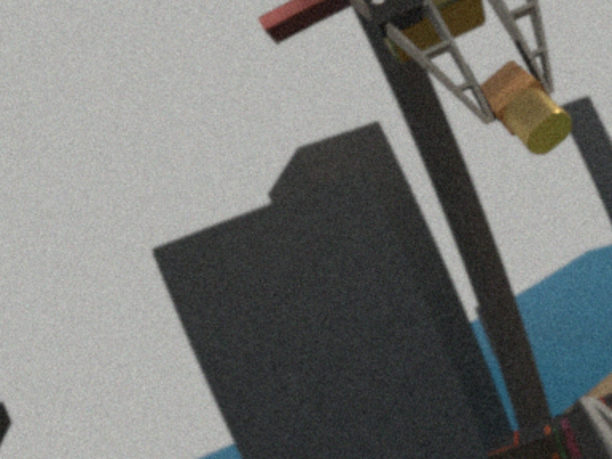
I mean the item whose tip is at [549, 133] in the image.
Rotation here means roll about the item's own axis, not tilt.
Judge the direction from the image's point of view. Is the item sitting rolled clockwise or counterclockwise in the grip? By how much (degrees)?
counterclockwise, 18°

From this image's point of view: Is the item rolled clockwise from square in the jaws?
no

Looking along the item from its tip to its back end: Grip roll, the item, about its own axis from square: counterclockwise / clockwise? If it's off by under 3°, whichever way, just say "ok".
counterclockwise

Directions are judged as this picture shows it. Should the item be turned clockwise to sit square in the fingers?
yes
